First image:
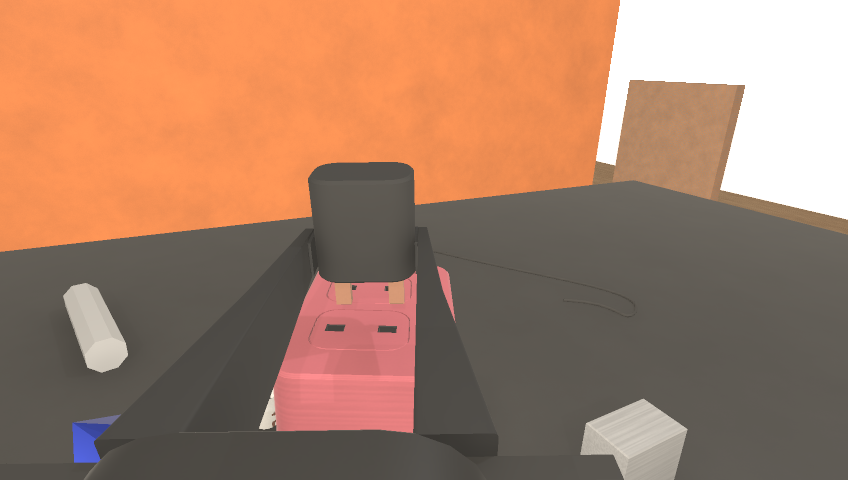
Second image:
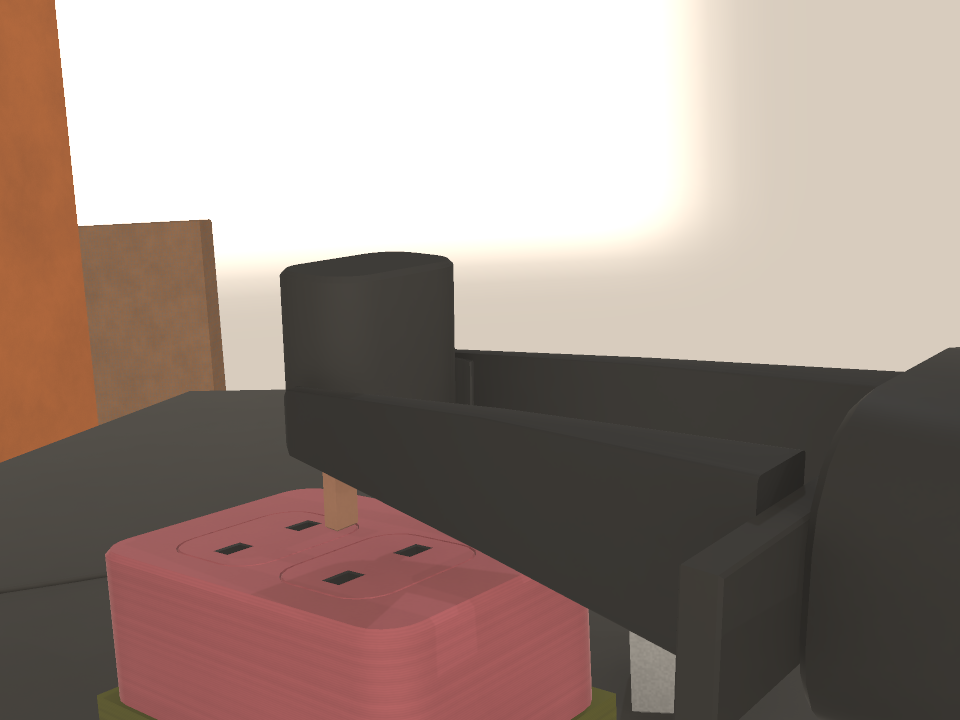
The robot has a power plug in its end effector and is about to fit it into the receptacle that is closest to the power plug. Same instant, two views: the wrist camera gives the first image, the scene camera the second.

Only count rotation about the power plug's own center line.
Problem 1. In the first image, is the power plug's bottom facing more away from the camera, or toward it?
away

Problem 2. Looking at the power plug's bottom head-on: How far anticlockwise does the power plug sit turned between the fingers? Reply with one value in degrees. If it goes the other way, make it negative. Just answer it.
0.0
